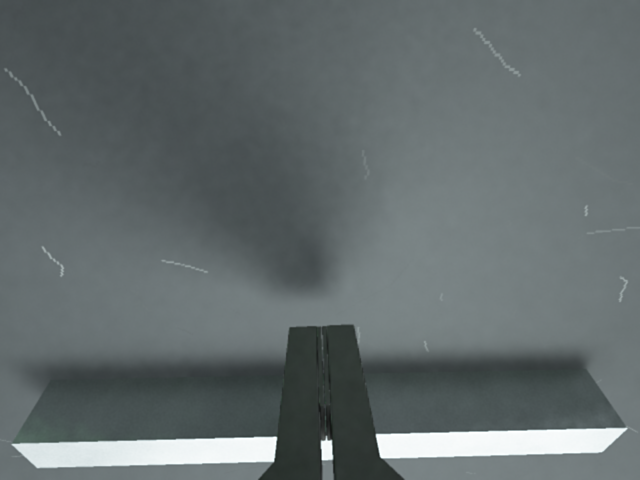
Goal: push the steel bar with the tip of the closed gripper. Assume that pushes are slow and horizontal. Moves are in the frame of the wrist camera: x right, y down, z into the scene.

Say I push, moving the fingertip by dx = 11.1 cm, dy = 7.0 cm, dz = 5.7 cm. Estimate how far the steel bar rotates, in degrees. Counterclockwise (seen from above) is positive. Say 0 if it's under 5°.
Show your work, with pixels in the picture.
The push goes from (322, 345) to (555, 457).
In the picture, it goes mostly right.
The center of mass is at (325, 415). Projected to the push's height, it's at (326, 436).
The push's line passes above the center of mass.
Pushing right, above the center of mass, turns it clockwise.
Answer: -17

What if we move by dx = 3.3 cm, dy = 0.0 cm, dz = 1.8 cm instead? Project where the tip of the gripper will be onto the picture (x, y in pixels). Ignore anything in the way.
(413, 331)

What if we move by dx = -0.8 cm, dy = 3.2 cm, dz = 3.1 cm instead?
(302, 402)
